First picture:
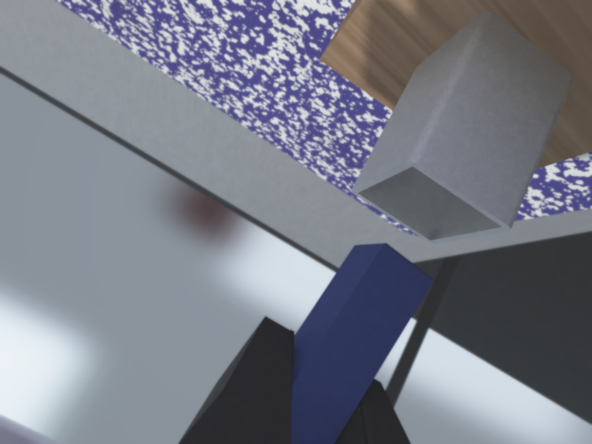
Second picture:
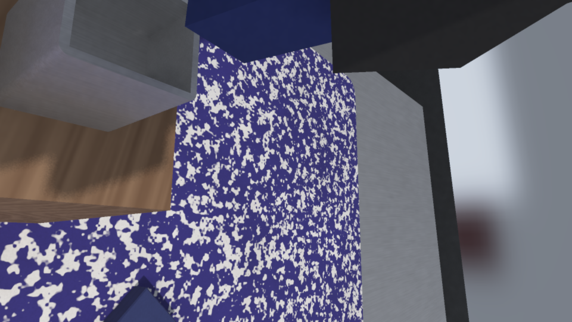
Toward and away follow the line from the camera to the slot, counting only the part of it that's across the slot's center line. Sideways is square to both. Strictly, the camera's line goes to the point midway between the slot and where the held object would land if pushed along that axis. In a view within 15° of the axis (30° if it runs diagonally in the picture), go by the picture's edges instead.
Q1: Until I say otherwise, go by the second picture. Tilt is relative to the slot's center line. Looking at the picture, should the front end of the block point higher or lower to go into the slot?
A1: lower
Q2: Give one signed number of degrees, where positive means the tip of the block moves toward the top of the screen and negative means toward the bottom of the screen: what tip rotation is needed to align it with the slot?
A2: -7
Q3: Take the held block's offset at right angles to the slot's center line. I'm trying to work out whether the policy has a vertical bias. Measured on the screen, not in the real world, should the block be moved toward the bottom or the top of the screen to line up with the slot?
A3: Top
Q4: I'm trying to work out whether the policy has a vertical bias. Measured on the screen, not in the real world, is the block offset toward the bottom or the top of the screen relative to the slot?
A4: Bottom
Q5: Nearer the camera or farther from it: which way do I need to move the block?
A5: Nearer the camera.
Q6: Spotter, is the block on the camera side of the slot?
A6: No
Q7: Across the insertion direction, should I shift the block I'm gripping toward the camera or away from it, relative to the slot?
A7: I should shift it toward the camera.
